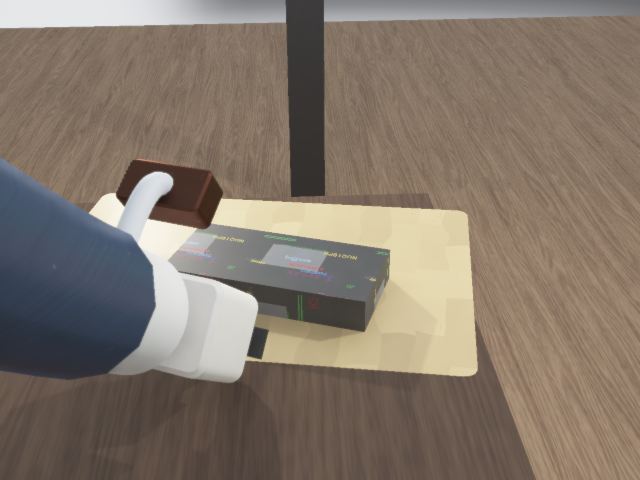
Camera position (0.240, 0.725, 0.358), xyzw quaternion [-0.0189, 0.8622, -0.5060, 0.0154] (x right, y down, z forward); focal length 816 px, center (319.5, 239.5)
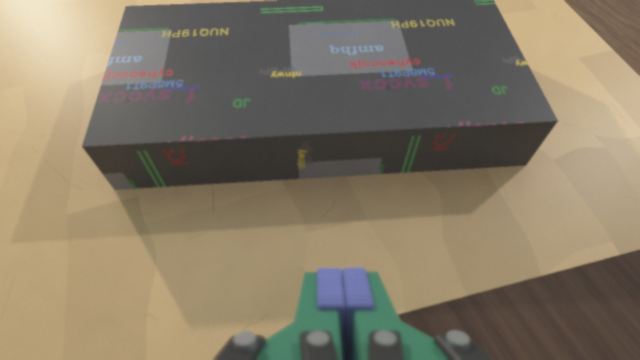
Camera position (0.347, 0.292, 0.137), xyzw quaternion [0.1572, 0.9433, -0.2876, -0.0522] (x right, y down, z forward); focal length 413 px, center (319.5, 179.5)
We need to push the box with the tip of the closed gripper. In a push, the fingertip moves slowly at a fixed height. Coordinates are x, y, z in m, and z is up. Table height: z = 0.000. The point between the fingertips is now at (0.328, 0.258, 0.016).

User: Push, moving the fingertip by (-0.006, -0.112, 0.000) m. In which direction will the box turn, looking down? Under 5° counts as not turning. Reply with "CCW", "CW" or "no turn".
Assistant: CW
